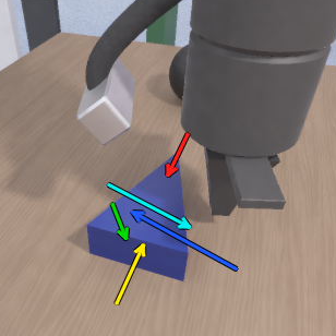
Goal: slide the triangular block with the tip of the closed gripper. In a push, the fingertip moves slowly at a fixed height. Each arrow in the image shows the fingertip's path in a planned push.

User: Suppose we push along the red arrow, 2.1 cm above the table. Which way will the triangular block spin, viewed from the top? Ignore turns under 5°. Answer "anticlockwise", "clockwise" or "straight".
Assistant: straight
